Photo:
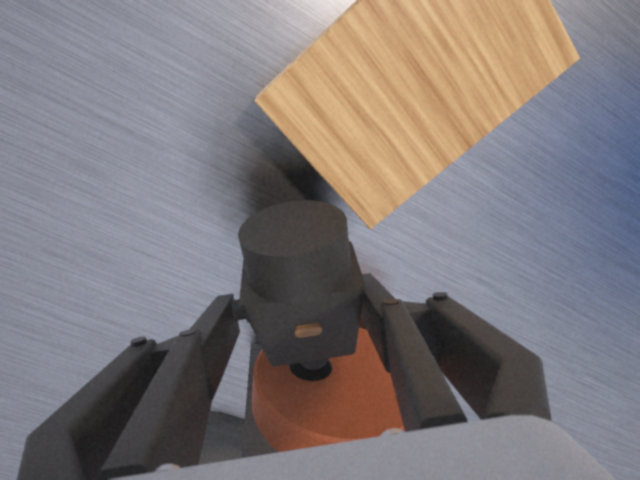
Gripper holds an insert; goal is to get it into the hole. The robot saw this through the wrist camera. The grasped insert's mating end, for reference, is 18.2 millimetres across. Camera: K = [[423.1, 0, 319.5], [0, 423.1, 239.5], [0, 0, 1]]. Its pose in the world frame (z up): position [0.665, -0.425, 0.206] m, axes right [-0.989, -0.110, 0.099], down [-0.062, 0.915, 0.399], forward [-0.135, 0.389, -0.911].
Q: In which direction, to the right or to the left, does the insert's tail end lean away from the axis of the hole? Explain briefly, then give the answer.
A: Tip at (314, 358)
50 mm back along its center line: (300, 272)
If it were straight, that would be at (327, 262)
The difference has a component of 24.9 px to the left
At about 2.43 px/mm, that's 24.9 / 2.43 = 10.2 mm
Its tail end leans asin(10.2 / 50) = 12° that way, so its tip points to the right
=> left
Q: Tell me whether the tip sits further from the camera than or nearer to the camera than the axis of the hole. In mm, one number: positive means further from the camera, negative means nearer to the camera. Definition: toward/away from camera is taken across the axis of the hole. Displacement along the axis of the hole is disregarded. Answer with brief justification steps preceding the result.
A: Tip at (314, 358), hole at (310, 365)
Gap along the axis ≈ 10.1 mm
Pushed straight in, it lands at (312, 375)
Its miss has a component of 9.7 px nearer to the camera
Scale that way ≈ 1.4 px/mm
Offset = 9.7 / 1.4 = 6.9 mm
=> -6.9
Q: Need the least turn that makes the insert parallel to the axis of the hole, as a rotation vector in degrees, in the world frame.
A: [7, 0, -13]
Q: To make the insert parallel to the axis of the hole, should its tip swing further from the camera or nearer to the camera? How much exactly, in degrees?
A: nearer, 10°
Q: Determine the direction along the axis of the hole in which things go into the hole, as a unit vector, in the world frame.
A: [0.00, 1.00, 0.00]
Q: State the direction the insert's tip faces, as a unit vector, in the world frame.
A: [-0.23, 0.96, -0.13]
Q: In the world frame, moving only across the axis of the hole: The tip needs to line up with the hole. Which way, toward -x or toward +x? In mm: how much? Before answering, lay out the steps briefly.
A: Move to the right ≈ -1.4 mm, along [-0.99, 0.00, 0.17]
Move further from the camera ≈ 6.9 mm, along [-0.17, 0.00, -0.99]
x: -1.4 × -0.99 + 6.9 × -0.17 = 0.2 mm
=> +x, 0.2 mm
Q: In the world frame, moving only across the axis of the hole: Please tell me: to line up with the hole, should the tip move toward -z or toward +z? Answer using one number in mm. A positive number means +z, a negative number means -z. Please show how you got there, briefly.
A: Move to the right ≈ -1.4 mm, along [-0.99, 0.00, 0.17]
Move further from the camera ≈ 6.9 mm, along [-0.17, 0.00, -0.99]
z: -1.4 × 0.17 + 6.9 × -0.99 = -7.1 mm
=> -7.1
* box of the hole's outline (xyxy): [289, 352, 331, 380]
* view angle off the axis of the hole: 51°
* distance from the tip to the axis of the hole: 7.1 mm
